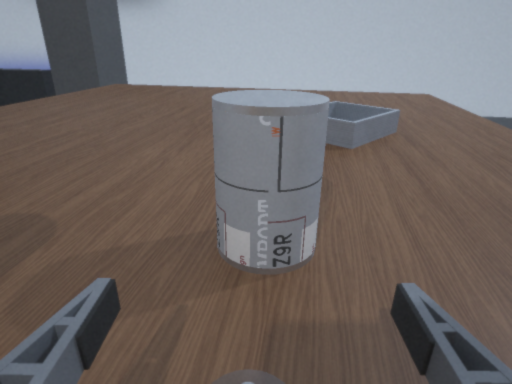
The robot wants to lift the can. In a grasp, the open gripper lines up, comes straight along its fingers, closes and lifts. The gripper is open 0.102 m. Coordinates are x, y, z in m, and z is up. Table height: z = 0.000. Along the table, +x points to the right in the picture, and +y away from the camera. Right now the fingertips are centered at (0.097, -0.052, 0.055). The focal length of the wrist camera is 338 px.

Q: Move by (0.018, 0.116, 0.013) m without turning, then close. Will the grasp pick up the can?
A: Yes.

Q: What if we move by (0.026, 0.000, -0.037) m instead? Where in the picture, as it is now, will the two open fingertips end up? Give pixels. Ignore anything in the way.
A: (195, 365) and (440, 369)

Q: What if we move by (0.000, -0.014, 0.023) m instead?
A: (89, 266) and (423, 271)
